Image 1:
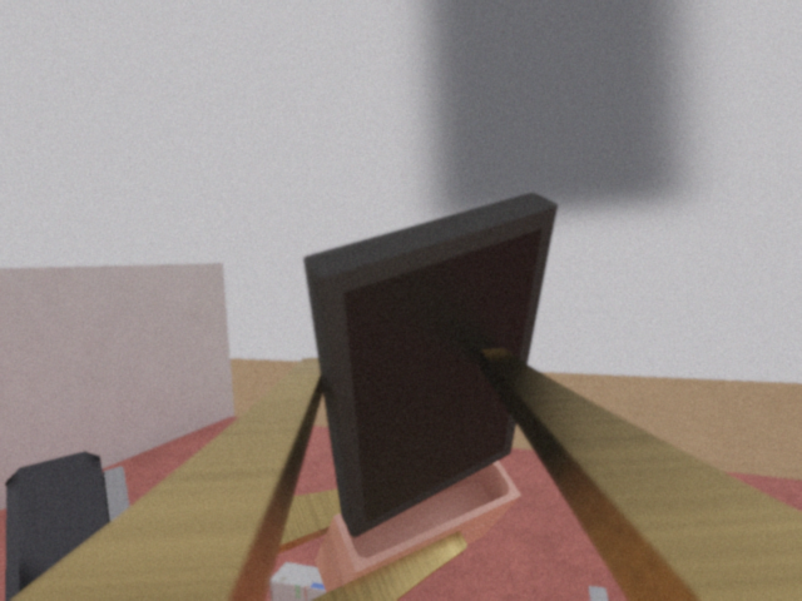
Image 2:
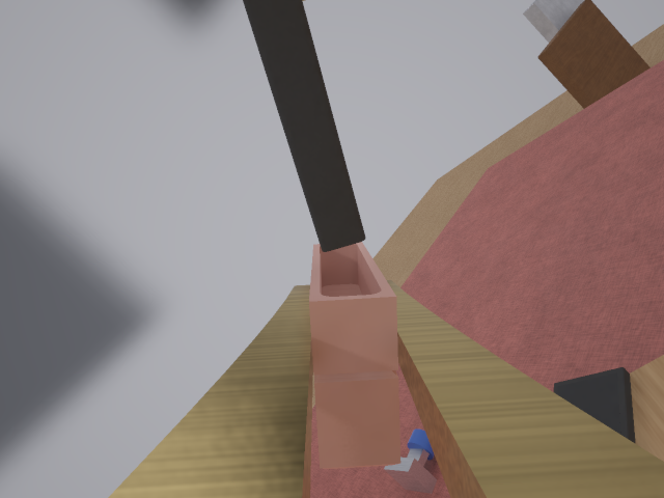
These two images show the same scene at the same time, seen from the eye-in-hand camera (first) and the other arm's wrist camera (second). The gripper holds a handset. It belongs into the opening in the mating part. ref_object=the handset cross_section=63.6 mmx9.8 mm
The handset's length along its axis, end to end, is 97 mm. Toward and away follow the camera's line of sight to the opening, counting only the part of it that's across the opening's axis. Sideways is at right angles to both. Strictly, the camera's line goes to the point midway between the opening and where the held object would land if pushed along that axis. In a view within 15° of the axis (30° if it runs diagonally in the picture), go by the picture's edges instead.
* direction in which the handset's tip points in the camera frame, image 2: [0.28, 0.89, 0.36]
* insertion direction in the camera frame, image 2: [0.05, 0.98, 0.18]
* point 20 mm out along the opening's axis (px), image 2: (339, 197)
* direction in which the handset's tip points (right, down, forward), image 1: [0.02, 0.81, 0.58]
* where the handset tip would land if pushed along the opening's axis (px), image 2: (335, 268)
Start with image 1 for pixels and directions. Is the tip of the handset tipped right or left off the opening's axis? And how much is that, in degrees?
17° right
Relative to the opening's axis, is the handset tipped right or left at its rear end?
left
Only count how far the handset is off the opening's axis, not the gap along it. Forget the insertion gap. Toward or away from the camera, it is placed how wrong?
Too much toward the camera
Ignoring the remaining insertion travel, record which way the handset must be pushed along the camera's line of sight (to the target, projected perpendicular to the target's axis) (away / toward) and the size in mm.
Away, 4.9 mm
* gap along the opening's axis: 18.2 mm
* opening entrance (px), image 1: (434, 505)
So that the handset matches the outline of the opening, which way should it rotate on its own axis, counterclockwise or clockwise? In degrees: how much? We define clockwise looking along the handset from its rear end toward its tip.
1° clockwise
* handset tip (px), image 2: (332, 206)
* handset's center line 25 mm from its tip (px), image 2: (306, 117)
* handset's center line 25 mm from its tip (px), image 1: (432, 434)
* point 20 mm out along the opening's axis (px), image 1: (452, 479)
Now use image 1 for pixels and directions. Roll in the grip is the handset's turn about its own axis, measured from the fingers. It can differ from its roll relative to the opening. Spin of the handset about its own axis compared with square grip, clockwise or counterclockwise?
counterclockwise
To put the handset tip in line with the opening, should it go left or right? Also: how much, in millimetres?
5.5 mm right
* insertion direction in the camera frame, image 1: [-0.26, 0.72, 0.64]
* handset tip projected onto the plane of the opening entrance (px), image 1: (415, 505)
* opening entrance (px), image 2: (343, 262)
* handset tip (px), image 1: (430, 481)
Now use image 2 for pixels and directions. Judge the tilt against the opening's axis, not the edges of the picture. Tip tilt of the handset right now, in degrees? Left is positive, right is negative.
-13°
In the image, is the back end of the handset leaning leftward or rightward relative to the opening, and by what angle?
Leftward, 13°
